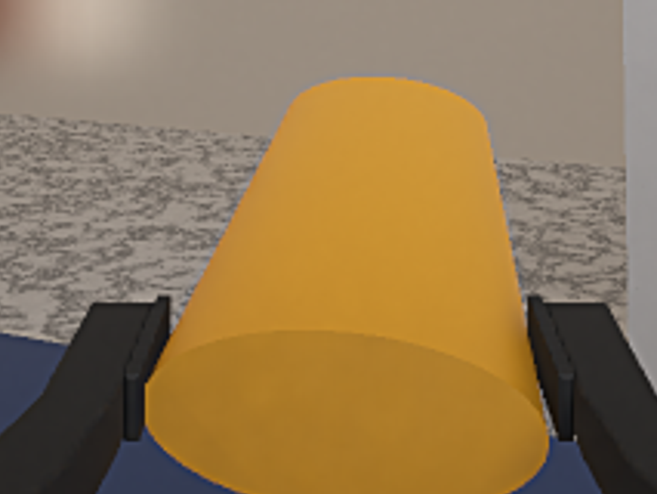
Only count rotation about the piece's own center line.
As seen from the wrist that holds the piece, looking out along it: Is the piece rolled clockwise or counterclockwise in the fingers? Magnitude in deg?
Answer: 4 degrees clockwise
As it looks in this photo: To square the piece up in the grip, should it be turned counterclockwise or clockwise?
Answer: counterclockwise
